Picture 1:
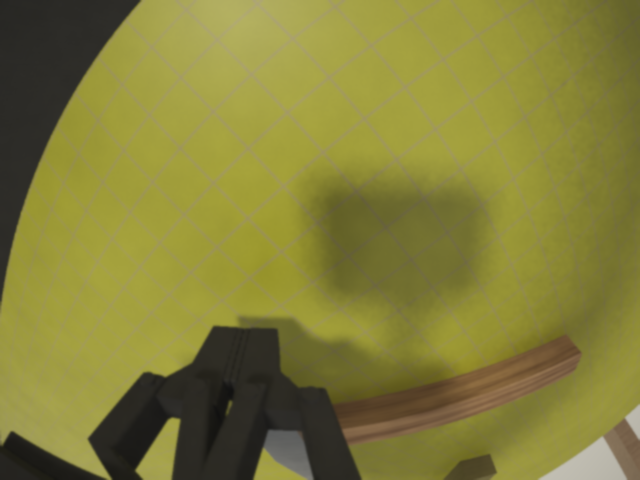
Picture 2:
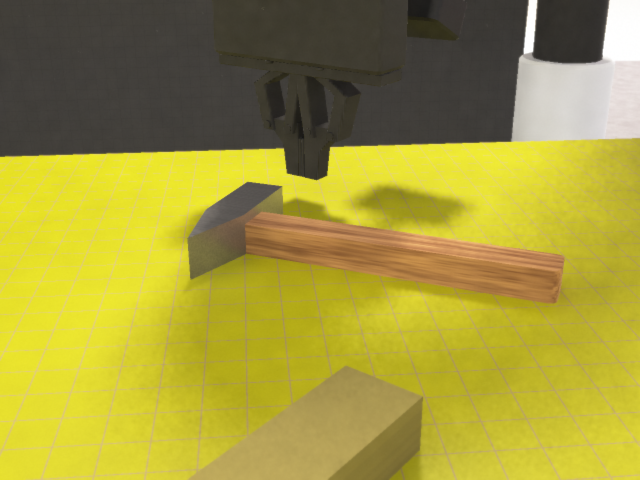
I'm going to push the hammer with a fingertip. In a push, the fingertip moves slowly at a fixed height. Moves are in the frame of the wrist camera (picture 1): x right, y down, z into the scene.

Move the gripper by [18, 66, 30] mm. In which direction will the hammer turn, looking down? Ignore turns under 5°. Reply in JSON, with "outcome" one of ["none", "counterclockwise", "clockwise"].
{"outcome": "none"}
